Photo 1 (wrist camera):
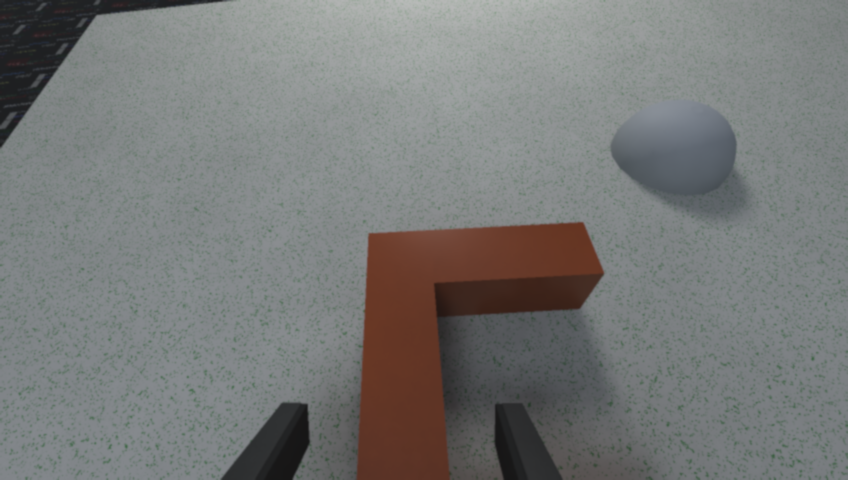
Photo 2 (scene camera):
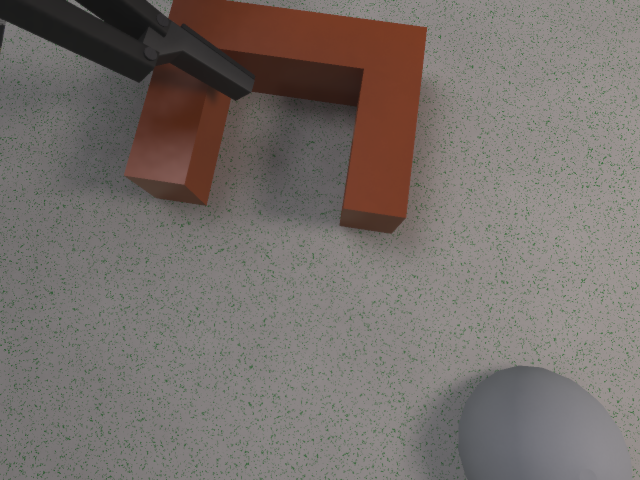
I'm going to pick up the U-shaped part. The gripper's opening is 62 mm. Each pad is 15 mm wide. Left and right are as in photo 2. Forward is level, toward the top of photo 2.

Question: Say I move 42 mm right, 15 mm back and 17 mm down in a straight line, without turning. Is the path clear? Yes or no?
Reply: Yes
